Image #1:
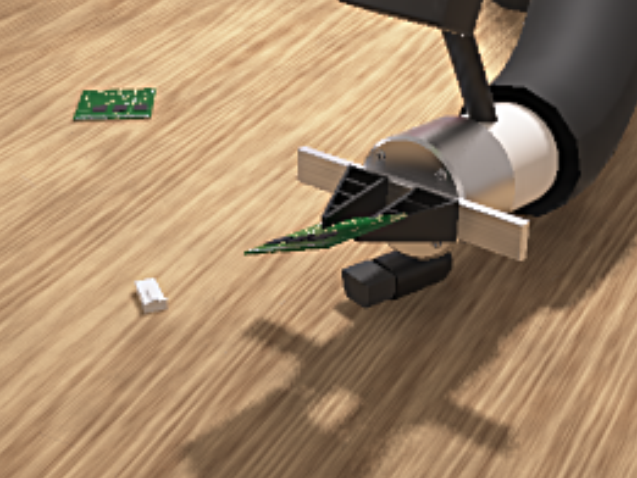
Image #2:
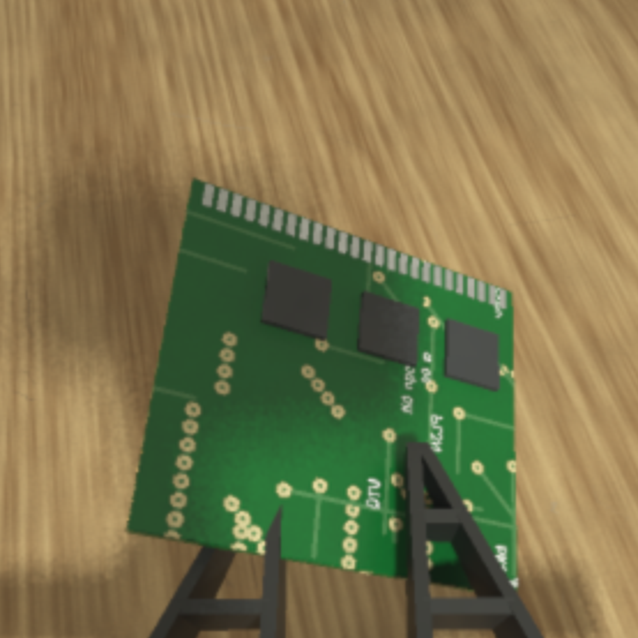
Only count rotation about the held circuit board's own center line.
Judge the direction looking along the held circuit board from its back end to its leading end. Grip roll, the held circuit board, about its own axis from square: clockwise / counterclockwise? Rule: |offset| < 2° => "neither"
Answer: Clockwise
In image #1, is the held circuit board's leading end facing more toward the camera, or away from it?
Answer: Toward
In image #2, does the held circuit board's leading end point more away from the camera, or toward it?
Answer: Away
